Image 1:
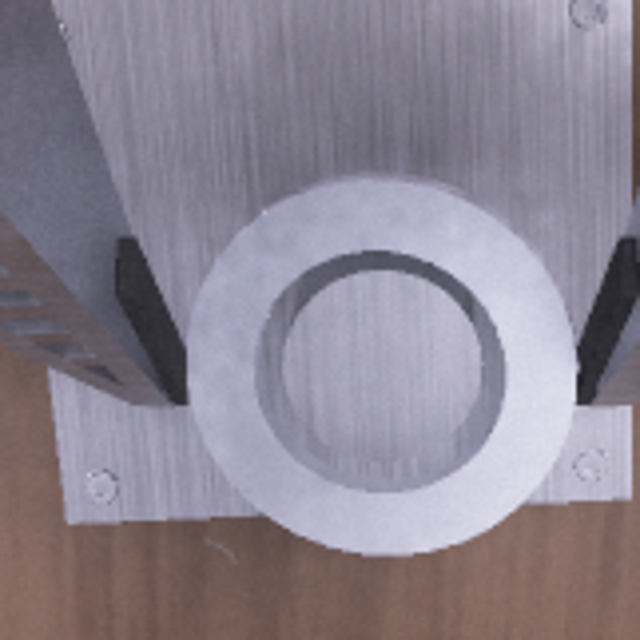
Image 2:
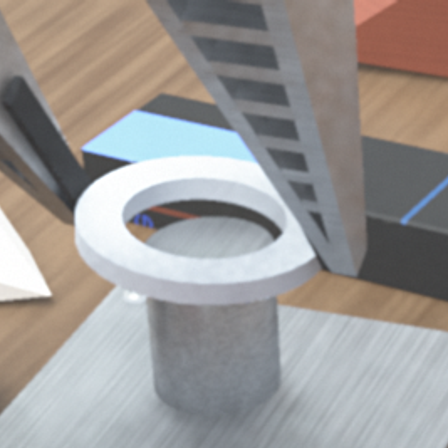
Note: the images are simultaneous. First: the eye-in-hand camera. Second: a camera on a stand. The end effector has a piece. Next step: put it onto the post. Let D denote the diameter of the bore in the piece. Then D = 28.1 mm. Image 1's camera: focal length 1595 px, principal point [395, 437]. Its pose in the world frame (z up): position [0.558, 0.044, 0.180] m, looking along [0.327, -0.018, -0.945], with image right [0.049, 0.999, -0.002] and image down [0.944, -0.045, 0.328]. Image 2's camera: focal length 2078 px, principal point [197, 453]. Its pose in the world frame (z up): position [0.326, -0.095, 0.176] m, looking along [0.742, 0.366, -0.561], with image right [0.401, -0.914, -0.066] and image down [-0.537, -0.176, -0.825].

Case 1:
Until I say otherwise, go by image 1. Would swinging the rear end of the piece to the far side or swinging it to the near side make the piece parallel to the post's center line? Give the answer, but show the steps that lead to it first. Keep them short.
Leading end at [383, 363]
10 mm back along its center line: [373, 392]
If it were straight, that would be at [382, 390]
The difference has a component of 2.3 px to the far side
At about 8.94 px/mm, that's 2.3 / 8.94 = 0.3 mm
Its rear end leans asin(0.3 / 10) = 2° that way, so its leading end points to the near side
Final answer: Near side
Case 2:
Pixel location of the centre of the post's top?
[382, 367]
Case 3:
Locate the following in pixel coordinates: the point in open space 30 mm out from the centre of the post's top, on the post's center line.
[379, 456]
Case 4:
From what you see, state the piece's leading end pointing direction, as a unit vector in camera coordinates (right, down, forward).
[0.10, -0.35, 0.93]
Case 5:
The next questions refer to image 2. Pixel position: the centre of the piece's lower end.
[203, 239]
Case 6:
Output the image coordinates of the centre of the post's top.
[208, 248]
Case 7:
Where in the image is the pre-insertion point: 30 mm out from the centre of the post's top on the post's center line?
[196, 86]
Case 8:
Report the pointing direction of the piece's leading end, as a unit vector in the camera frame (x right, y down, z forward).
[-0.04, 0.81, 0.58]
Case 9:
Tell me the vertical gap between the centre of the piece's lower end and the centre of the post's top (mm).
2.4 mm
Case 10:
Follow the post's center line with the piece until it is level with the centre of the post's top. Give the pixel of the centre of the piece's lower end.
[204, 251]
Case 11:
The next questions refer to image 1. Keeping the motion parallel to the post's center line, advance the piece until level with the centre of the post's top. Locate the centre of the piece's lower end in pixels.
[383, 357]
